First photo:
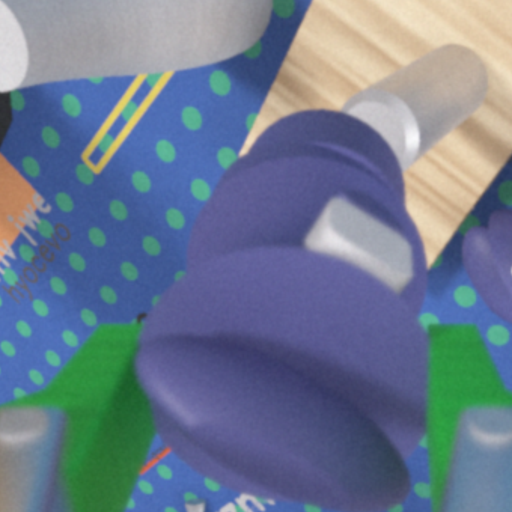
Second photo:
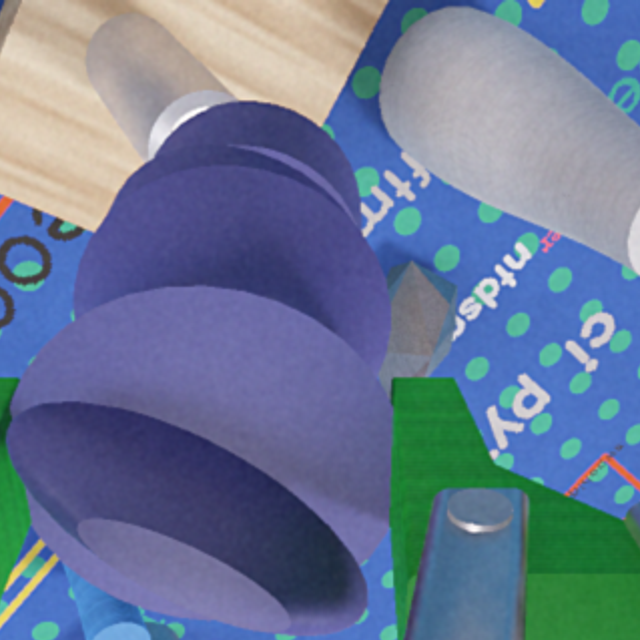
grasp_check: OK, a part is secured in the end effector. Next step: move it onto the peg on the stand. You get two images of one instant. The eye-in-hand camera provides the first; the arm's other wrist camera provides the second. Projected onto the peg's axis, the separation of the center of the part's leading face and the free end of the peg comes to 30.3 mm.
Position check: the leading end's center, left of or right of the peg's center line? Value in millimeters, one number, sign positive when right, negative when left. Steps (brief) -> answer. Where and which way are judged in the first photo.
Leading end at (322, 192), peg at (373, 138)
Gap along the axis ≈ 30.3 mm
Pushed straight on, it lands at (382, 148)
Its miss has a component of 8.9 px right
Scale that way ≈ 4.46 px/mm
Offset = 8.9 / 4.46 = 2.0 mm
Answer: 2.0
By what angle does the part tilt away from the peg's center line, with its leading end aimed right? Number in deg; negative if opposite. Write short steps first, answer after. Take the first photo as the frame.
Leading end at (322, 192)
50 mm back along its center line: (298, 325)
If it were straight, that would be at (170, 306)
The difference has a component of 117.9 px right
At about 6.7 px/mm, that's 117.9 / 6.7 = 17.6 mm
Its rear end leans asin(17.6 / 50) = 21° that way, so its leading end points left
Answer: -21
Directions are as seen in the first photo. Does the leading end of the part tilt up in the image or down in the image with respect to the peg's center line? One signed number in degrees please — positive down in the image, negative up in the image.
-1
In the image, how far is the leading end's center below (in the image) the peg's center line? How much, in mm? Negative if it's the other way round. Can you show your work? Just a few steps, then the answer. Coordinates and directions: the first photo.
Leading end at (322, 192), peg at (373, 138)
Gap along the axis ≈ 30.3 mm
Pushed straight on, it lands at (382, 148)
Its miss has a component of 9.5 px down in the image
Scale that way ≈ 4.8 px/mm
Offset = 9.5 / 4.8 = 2.0 mm
Answer: 2.0
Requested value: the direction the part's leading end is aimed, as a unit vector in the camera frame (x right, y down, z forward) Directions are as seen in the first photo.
[0.00, -0.56, 0.83]
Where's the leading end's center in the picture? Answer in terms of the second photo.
(252, 210)
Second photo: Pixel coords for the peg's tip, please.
(209, 154)
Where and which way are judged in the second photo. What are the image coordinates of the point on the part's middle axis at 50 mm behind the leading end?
(221, 387)
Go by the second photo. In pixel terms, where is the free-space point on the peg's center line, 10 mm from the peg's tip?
(226, 174)
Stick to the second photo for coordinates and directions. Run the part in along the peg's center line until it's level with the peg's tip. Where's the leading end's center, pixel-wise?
(196, 143)
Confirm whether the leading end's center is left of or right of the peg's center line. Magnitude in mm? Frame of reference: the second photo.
Left, 2.0 mm
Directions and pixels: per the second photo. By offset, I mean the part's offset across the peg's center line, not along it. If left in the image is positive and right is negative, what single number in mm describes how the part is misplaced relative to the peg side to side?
+2.0 mm
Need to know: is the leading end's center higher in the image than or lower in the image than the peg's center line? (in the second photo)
Higher
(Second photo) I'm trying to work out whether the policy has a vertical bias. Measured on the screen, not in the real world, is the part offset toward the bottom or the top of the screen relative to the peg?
Top
